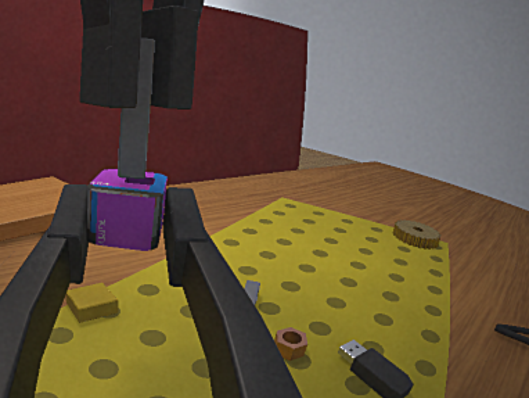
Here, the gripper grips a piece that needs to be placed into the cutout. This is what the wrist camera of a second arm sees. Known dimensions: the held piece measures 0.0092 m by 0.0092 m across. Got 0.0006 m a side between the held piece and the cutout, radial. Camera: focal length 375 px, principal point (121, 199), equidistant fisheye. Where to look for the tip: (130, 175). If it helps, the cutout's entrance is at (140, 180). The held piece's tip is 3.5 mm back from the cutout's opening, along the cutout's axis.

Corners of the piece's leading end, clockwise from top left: (118, 171), (142, 173), (143, 179), (119, 177)
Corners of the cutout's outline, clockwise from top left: (128, 175), (155, 178), (153, 185), (123, 182)
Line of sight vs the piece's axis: 75.7°
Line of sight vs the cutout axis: 74.9°
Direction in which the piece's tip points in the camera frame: [-0.06, 0.95, 0.31]
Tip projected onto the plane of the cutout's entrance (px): (130, 185)
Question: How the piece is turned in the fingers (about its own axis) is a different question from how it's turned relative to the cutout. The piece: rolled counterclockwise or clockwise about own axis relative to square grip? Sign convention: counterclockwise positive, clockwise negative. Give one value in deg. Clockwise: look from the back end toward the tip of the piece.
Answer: -30.7
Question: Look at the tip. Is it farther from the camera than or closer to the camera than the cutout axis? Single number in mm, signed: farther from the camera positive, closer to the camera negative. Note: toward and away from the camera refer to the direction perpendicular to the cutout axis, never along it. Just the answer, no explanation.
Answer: -7.6
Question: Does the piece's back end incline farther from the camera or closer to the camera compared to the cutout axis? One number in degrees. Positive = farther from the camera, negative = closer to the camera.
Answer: 0.2
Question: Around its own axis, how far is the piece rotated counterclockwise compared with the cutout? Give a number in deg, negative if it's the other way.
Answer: 10.6
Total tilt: 0.2°
